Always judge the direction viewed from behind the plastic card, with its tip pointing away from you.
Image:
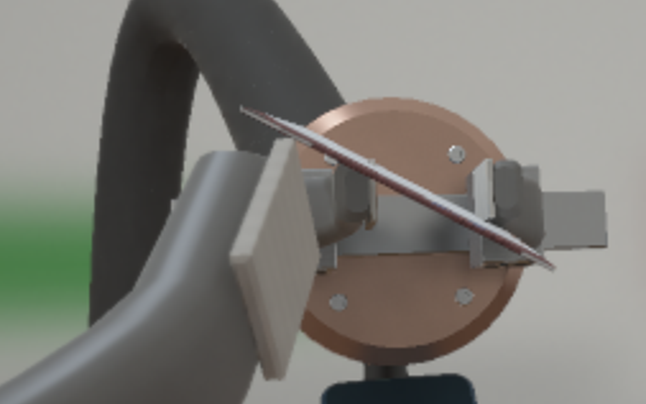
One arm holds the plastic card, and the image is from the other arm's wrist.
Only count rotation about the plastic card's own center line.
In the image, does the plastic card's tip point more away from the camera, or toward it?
toward
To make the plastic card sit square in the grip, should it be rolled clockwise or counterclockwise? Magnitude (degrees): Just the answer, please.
clockwise, 28°
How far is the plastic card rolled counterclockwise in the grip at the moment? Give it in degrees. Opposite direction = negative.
28
